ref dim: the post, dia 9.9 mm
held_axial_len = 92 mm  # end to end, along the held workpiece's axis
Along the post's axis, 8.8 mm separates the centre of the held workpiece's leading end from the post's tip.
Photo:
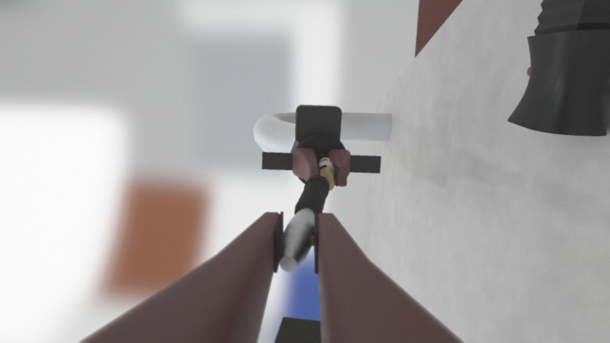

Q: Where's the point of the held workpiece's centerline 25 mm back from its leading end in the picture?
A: (312,199)
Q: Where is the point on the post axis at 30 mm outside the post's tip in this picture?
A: (327,193)
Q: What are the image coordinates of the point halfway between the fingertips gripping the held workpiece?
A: (298,228)
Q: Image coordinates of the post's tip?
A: (326,184)
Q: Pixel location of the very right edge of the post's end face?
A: (334,184)
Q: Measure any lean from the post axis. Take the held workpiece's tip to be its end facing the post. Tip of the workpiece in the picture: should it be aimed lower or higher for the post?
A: lower
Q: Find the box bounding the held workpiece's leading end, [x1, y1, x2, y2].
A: [305, 174, 329, 197]
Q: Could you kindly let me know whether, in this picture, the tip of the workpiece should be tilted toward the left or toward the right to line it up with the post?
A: The tip should be tilted toward the left.
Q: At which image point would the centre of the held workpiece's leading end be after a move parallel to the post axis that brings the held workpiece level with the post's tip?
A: (317,184)
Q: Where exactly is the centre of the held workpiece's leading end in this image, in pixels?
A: (317,186)
